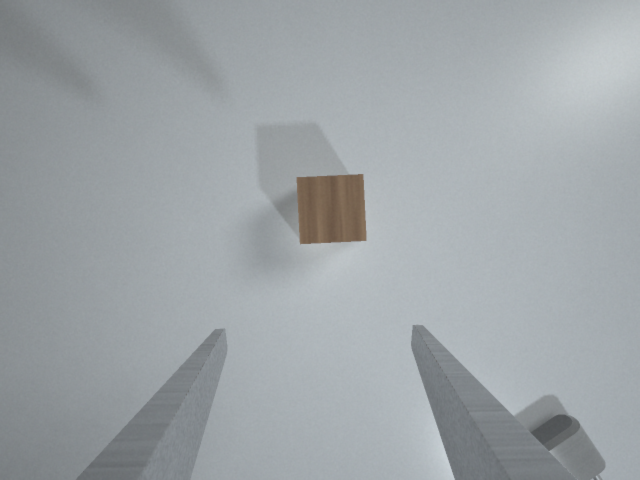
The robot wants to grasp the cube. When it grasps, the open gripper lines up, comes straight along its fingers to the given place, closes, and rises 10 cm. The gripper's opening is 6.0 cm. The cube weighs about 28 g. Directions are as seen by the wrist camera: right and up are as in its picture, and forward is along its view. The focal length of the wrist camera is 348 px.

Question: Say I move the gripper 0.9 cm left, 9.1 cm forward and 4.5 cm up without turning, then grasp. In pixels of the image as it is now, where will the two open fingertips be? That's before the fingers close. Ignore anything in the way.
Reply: (253, 217) and (356, 215)

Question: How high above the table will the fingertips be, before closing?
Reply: 1.9 cm

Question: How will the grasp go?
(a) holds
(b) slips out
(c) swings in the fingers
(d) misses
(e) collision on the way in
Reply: e
